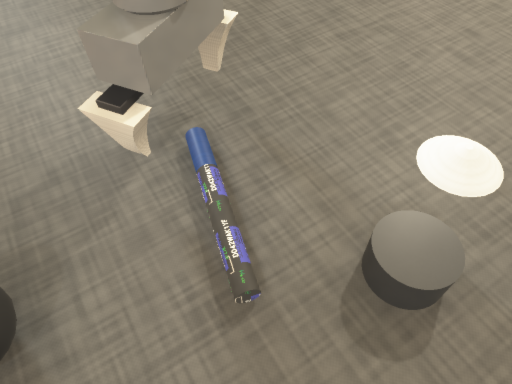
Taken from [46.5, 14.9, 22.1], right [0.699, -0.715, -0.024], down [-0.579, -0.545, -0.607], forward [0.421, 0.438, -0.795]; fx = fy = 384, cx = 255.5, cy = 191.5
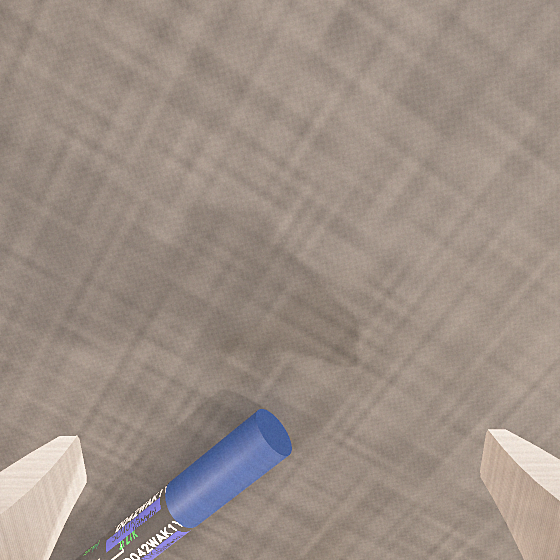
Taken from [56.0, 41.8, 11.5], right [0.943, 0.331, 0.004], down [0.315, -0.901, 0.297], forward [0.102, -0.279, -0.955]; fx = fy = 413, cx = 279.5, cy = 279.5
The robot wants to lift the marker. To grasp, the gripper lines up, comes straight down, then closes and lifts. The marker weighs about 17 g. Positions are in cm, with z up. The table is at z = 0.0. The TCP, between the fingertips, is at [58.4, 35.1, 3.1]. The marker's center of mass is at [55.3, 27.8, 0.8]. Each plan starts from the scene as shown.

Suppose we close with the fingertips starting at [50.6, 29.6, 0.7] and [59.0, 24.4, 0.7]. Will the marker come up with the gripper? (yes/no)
yes

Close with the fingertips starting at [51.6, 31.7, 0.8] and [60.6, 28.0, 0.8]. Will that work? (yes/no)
yes

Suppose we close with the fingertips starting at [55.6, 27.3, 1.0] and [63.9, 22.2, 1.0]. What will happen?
A finger hits the marker on the way in.

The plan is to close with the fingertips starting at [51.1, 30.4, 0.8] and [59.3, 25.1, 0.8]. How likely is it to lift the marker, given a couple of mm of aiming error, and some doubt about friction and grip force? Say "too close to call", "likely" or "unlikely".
likely

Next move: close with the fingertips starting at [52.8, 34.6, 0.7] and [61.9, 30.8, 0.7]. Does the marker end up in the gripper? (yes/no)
yes

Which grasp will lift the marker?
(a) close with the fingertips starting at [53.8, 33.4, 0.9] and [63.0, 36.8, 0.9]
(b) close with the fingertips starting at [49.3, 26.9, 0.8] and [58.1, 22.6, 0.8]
(b)
